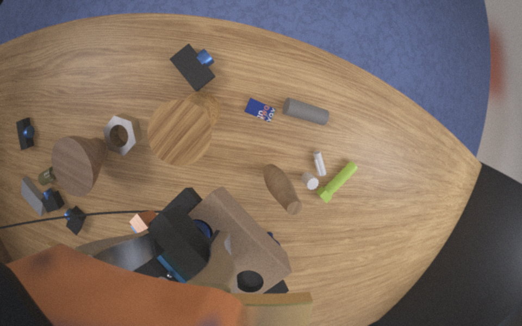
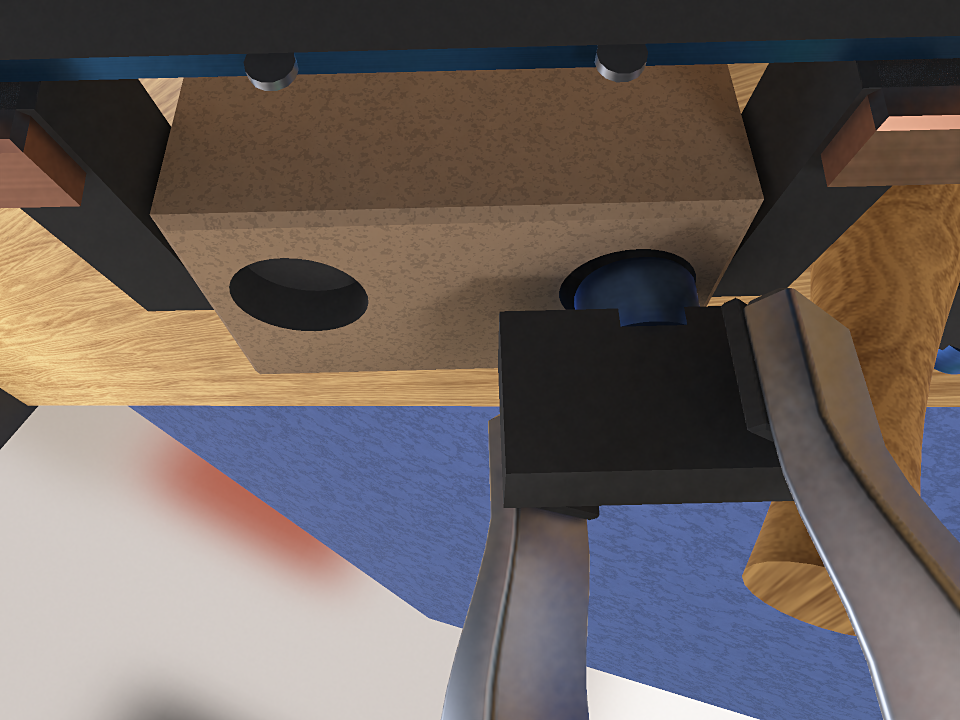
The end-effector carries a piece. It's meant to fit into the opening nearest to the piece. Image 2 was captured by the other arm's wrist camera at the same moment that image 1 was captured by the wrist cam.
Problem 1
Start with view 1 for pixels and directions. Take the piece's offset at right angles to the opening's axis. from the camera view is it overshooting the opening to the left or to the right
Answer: to the left

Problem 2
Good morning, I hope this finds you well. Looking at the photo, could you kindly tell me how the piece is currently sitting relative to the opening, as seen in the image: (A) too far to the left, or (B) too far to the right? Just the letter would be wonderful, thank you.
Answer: A

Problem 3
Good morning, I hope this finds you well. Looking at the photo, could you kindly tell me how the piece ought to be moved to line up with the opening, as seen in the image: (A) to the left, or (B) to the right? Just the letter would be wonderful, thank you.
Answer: B

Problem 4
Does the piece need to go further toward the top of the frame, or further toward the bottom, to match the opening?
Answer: Further toward the bottom
